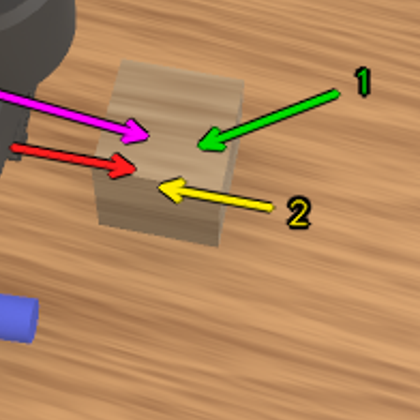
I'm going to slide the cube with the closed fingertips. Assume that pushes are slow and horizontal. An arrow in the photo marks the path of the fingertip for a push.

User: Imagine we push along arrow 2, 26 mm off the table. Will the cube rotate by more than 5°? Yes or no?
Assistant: Yes
